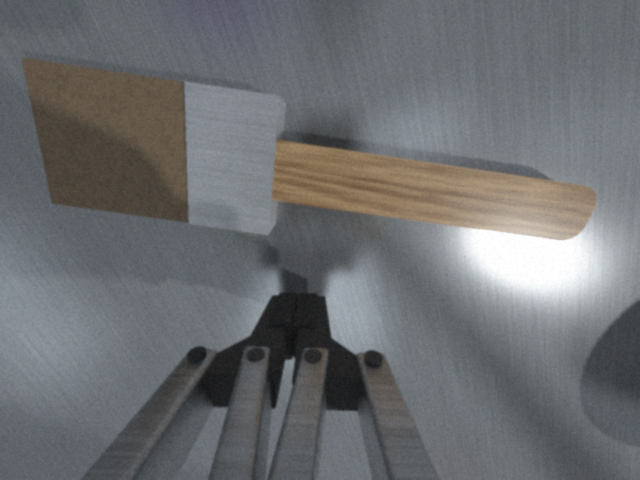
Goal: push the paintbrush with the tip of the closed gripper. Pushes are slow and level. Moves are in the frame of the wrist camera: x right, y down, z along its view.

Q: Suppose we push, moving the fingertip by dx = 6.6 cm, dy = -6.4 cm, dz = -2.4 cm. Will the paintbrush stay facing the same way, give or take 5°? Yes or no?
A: No
